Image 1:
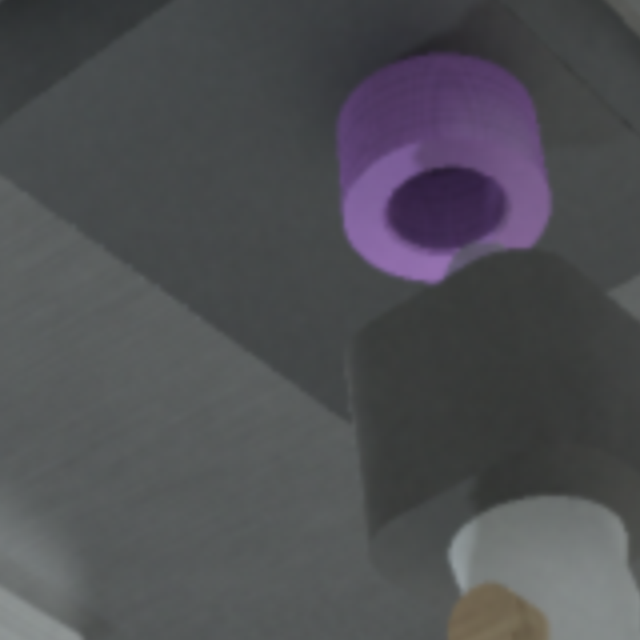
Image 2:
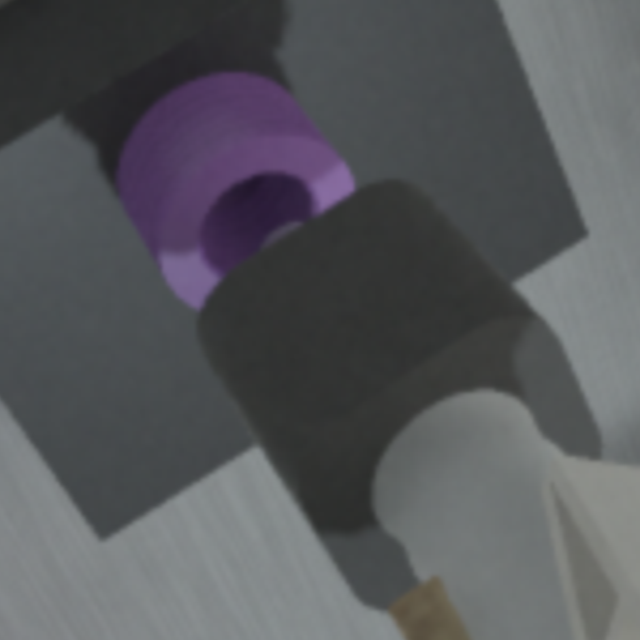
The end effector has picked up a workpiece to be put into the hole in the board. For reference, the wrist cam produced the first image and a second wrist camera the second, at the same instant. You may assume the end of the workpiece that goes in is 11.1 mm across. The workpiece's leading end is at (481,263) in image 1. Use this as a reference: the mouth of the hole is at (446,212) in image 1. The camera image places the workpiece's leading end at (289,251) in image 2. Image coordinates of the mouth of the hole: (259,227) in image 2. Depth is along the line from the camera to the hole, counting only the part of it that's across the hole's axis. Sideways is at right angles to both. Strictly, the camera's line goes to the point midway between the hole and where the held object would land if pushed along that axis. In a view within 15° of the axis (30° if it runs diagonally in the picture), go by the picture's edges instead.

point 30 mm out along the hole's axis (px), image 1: (476,444)
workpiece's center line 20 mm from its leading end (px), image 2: (381,370)
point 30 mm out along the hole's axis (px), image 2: (389,412)
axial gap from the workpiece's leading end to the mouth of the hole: 8 mm
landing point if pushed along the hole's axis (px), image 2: (256,204)
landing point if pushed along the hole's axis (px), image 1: (473,203)
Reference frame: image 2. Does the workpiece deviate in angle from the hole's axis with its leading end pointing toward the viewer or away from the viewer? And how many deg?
2 deg away
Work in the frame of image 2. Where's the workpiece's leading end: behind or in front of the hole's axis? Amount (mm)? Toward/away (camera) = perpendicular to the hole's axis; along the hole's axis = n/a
3 mm in front
